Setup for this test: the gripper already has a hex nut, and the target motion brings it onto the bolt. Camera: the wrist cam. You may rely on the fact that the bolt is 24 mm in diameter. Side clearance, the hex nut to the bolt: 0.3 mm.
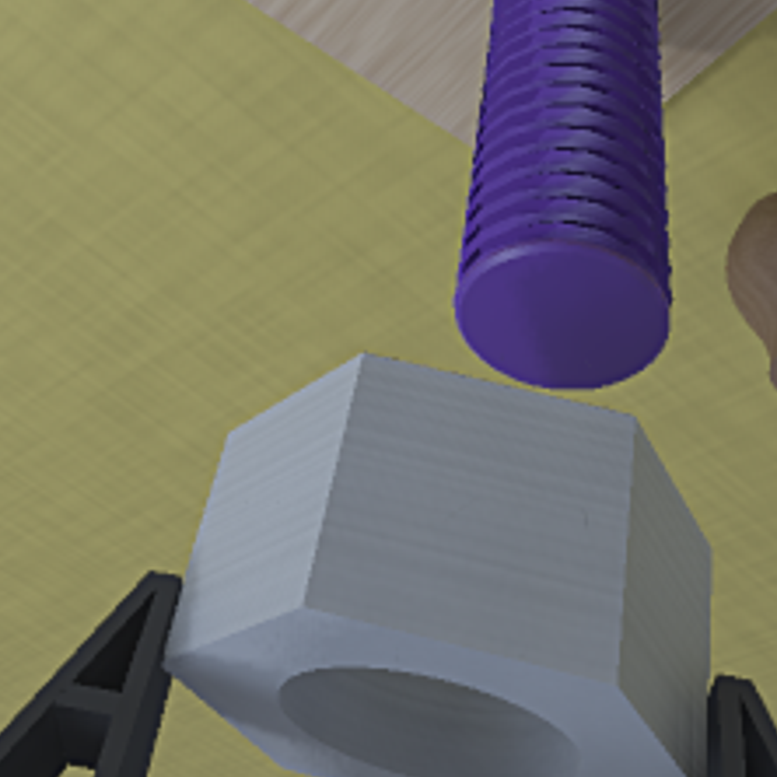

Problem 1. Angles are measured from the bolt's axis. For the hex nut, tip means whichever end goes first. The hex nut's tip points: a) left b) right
b
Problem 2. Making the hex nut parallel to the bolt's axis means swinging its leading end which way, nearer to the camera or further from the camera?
Further
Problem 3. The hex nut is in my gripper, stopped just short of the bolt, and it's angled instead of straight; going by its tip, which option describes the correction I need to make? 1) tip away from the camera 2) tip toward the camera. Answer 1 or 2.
1
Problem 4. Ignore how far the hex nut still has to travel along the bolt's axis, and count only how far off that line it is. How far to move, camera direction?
5 mm away from the camera.
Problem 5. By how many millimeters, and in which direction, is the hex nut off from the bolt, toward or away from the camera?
5 mm toward the camera
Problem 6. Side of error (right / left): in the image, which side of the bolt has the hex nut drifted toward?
Left
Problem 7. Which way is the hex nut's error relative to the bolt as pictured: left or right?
Left
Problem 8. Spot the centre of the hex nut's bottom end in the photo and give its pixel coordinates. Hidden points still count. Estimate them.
(467, 486)
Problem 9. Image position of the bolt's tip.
(560, 324)
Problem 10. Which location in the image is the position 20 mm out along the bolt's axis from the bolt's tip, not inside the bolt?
(553, 489)
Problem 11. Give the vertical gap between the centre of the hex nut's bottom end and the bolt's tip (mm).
25 mm
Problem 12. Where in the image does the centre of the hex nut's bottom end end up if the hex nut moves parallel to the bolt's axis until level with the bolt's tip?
(489, 281)
